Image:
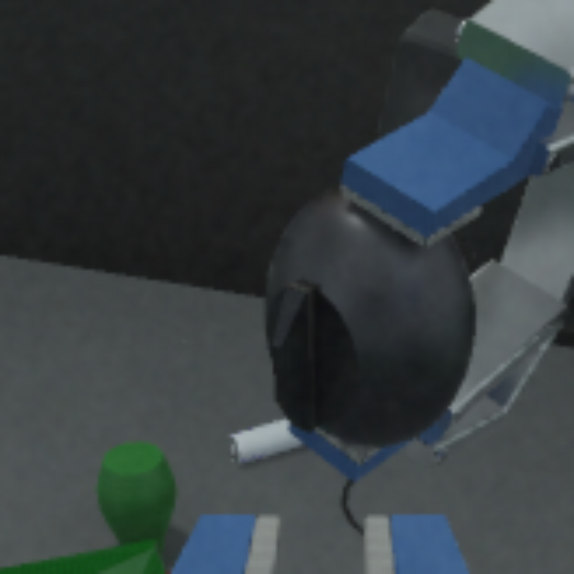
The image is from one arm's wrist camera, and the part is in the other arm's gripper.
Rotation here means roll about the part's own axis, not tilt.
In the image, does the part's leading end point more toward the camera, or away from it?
Toward
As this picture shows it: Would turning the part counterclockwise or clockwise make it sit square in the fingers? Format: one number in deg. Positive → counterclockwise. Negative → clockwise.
-15
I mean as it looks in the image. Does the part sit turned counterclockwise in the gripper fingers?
Yes
